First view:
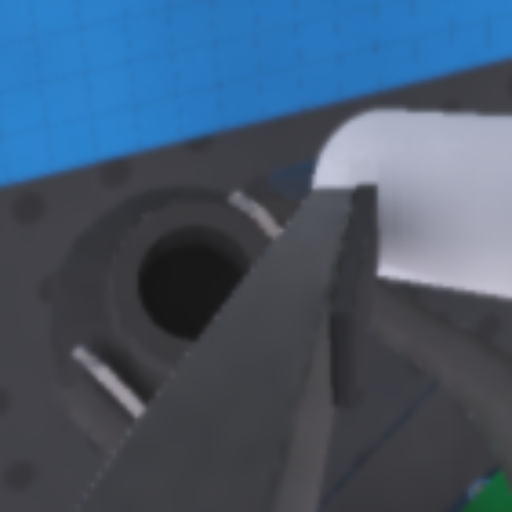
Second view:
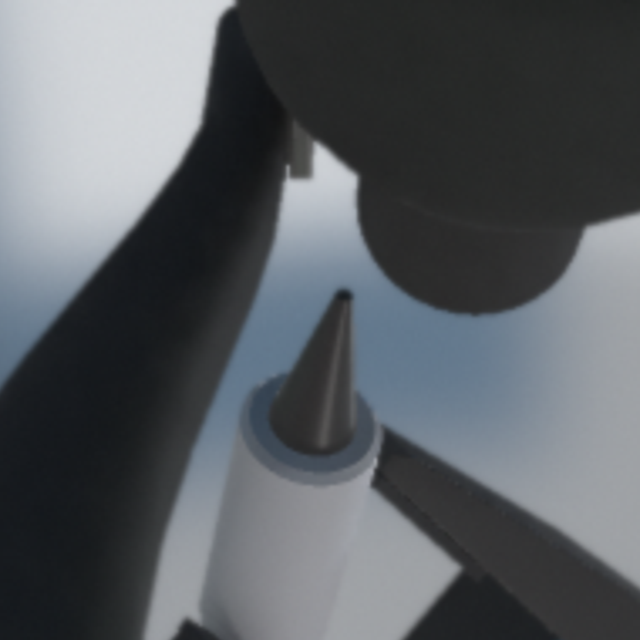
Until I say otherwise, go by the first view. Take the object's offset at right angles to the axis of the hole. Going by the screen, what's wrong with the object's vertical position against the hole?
It's high
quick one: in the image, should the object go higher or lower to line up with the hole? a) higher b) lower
b
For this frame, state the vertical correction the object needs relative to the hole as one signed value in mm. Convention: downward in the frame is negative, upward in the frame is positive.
-8.6 mm
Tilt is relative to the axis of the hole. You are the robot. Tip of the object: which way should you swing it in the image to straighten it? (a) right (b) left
a
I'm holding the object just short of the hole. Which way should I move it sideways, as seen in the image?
Left.
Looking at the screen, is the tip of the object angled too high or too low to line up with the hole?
Too high
